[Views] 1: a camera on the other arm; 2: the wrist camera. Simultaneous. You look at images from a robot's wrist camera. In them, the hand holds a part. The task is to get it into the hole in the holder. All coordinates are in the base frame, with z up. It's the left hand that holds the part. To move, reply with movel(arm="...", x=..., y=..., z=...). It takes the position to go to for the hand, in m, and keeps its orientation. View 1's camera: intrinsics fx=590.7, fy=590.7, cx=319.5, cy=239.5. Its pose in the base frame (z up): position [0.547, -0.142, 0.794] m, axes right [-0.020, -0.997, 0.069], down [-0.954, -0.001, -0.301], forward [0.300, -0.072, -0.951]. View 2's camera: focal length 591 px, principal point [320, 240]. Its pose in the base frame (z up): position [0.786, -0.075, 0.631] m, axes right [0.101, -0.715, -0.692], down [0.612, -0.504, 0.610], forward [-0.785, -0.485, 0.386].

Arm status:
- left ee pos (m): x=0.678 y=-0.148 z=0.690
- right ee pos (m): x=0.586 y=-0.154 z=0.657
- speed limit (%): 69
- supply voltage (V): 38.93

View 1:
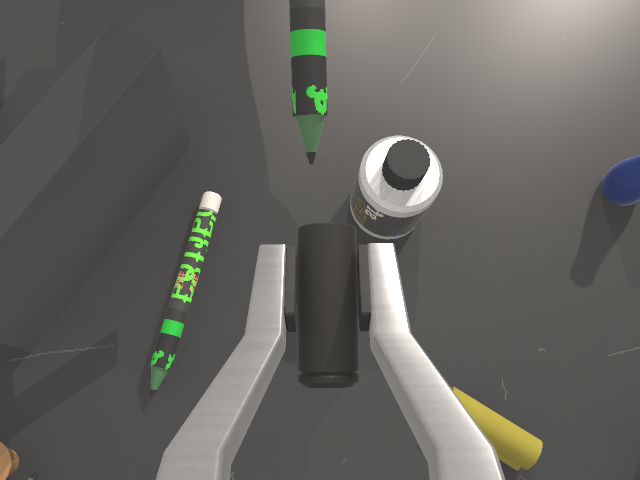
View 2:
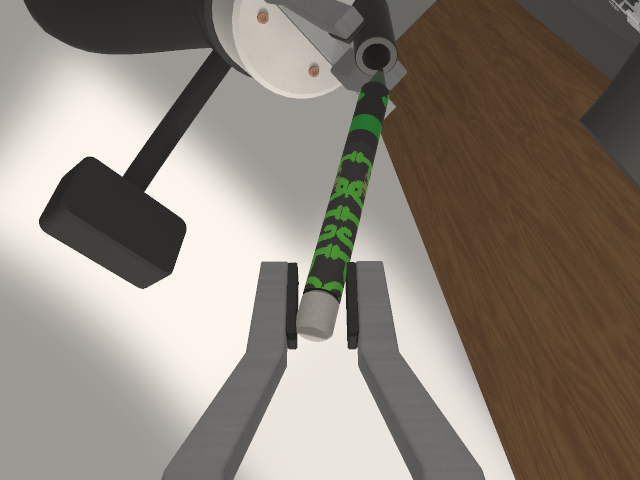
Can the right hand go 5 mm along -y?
movel(arm="right", x=0.586, y=-0.159, z=0.657)
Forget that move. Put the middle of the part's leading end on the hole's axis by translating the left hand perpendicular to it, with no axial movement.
movel(arm="left", x=0.677, y=-0.151, z=0.693)
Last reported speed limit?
69%
